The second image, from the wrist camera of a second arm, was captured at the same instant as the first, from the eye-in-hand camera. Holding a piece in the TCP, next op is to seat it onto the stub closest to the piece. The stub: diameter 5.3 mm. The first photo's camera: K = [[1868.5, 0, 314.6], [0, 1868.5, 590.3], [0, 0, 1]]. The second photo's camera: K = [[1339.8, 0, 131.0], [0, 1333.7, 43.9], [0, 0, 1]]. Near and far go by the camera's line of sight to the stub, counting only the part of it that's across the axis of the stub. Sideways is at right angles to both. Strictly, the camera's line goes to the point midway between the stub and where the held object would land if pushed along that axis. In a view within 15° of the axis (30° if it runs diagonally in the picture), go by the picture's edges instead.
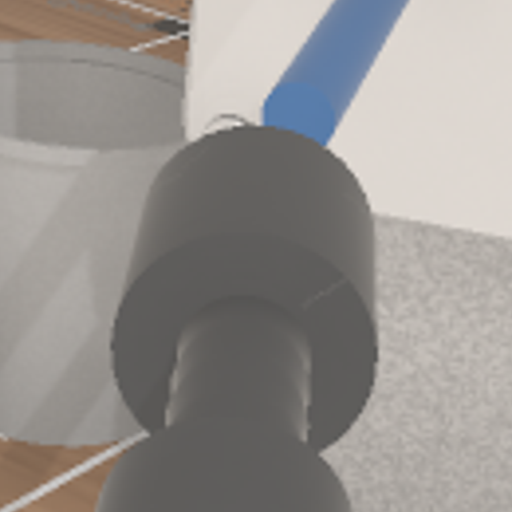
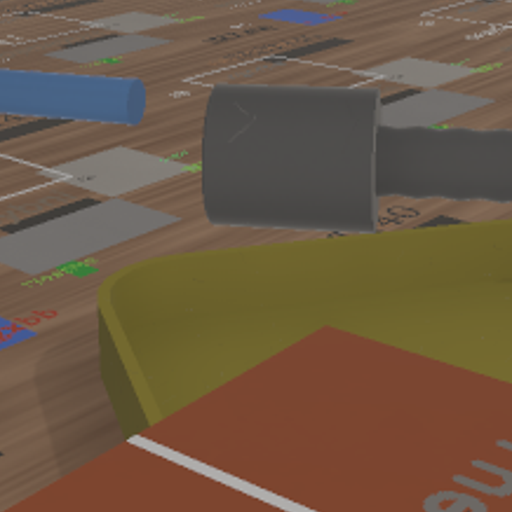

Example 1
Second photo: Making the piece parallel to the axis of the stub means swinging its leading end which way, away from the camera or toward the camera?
Away
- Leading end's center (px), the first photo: (257, 237)
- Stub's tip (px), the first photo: (298, 119)
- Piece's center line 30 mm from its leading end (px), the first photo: (233, 457)
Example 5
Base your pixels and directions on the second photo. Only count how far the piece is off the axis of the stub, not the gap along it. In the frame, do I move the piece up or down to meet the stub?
up
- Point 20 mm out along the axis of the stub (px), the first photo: (233, 222)
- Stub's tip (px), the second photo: (136, 101)
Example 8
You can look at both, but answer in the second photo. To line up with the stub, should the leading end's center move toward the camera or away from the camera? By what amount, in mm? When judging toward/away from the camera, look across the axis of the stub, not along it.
Toward, 1.3 mm
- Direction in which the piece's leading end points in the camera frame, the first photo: [0.02, -0.55, 0.83]
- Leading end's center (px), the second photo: (214, 153)
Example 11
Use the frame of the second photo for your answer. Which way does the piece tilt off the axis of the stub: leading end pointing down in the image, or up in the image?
Down
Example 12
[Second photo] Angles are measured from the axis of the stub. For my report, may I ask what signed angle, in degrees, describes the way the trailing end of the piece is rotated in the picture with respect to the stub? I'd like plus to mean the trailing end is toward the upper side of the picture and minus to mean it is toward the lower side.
+3°
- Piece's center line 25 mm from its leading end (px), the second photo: (444, 163)
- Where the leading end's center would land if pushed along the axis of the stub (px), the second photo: (137, 146)
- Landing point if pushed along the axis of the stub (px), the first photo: (285, 189)
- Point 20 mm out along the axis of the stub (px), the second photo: (306, 115)
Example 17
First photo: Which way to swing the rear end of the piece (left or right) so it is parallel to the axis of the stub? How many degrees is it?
Left, 9 deg
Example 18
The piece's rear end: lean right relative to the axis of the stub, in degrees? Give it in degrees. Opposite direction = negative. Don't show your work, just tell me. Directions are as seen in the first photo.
+9
